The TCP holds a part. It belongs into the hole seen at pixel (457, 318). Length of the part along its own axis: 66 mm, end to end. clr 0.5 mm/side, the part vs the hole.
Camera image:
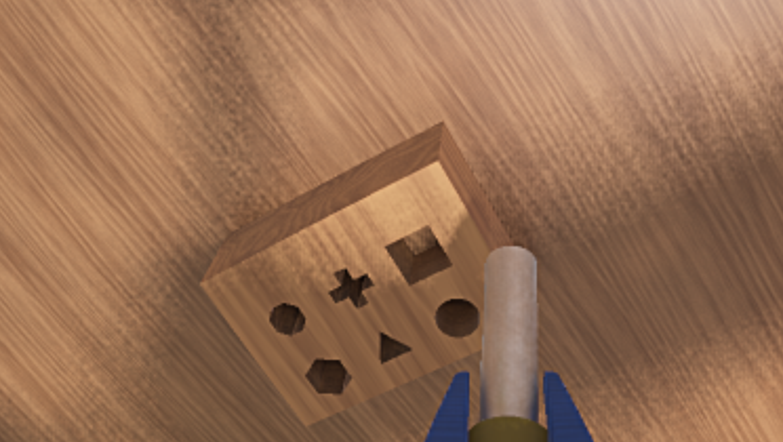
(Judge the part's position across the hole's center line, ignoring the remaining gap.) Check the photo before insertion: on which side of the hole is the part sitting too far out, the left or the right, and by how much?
The right, 14.2 mm
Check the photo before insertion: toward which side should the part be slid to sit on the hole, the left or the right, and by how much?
The left, 14.2 mm
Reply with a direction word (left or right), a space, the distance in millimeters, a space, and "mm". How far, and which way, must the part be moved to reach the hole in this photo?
left 14.2 mm
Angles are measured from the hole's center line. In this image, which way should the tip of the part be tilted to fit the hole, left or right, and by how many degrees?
Left, 2 degrees
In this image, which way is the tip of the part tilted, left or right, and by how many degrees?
Right, 2 degrees
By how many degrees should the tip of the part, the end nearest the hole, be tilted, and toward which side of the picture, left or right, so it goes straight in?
2° to the left
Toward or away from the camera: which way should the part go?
Away from the camera
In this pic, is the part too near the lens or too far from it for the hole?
Too near
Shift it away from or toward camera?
Away
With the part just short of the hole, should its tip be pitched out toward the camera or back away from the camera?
Back away from the camera
